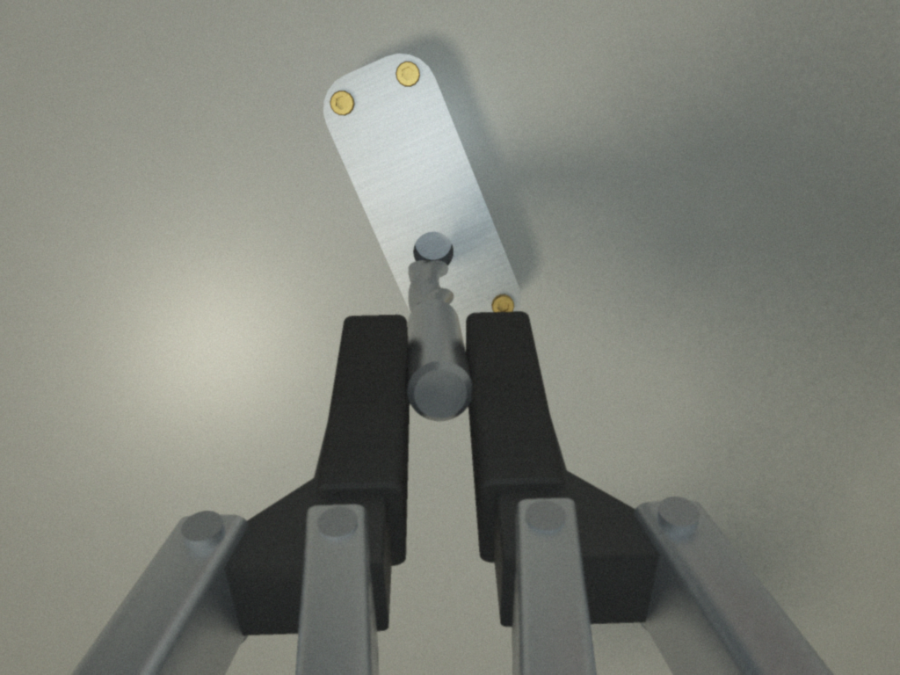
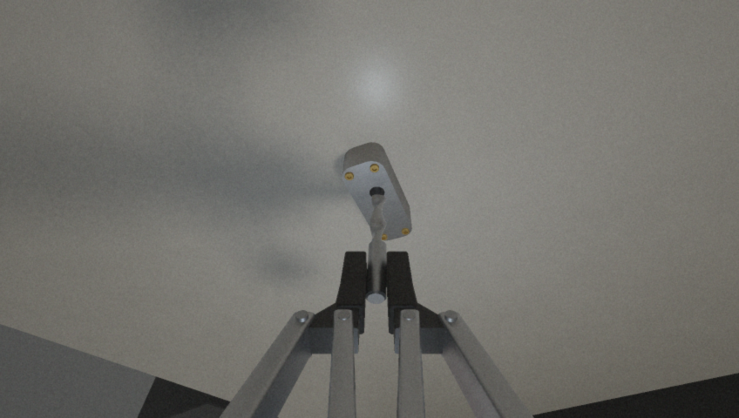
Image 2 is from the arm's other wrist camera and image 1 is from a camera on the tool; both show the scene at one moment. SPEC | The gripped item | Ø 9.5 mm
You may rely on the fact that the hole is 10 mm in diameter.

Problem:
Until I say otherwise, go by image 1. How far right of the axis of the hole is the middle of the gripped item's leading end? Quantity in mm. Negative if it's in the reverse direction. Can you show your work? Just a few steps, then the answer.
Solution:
Leading end at (428, 269), hole at (433, 251)
Gap along the axis ≈ 8.0 mm
Pushed straight in, it lands at (428, 263)
Its miss has a component of 5.2 px left
Scale that way ≈ 4.06 px/mm
Offset = 5.2 / 4.06 = 1.3 mm
Answer: -1.3
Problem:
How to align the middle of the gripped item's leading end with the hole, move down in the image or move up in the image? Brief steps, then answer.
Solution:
Leading end at (428, 269), hole at (433, 251)
Gap along the axis ≈ 8.0 mm
Pushed straight in, it lands at (428, 263)
Its miss has a component of 11.8 px down in the image
Scale that way ≈ 4.03 px/mm
Offset = 11.8 / 4.03 = 2.9 mm
Answer: Up
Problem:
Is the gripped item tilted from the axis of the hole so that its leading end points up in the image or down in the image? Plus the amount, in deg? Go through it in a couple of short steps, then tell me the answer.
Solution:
Leading end at (428, 269)
50 mm back along its center line: (434, 337)
If it were straight, that would be at (427, 318)
The difference has a component of 18.7 px down in the image
At about 5.55 px/mm, that's 18.7 / 5.55 = 3.4 mm
Its tail end leans asin(3.4 / 50) = 4° that way, so its leading end points up in the image
Answer: Up, 4°
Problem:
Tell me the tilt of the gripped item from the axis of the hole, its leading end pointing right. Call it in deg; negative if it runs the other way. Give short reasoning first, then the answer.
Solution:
Leading end at (428, 269)
50 mm back along its center line: (434, 337)
If it were straight, that would be at (427, 318)
The difference has a component of 7.8 px right
At about 5.73 px/mm, that's 7.8 / 5.73 = 1.4 mm
Its tail end leans asin(1.4 / 50) = 2° that way, so its leading end points left
Answer: -2
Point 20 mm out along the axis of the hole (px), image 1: (433, 265)
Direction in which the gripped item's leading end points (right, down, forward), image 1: [-0.05, -0.32, 0.95]
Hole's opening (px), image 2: (377, 192)
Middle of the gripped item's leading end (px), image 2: (379, 197)
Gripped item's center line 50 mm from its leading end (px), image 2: (377, 257)
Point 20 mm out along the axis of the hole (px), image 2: (377, 214)
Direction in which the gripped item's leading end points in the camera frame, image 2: [0.03, -0.62, 0.78]
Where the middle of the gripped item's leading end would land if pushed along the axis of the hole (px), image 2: (379, 189)
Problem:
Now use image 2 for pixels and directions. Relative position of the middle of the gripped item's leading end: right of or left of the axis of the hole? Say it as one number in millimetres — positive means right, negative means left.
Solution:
1.4
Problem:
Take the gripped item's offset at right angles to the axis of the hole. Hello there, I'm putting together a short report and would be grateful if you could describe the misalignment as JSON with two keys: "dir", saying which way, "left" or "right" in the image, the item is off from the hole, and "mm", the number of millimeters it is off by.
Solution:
{"dir": "right", "mm": 1.4}
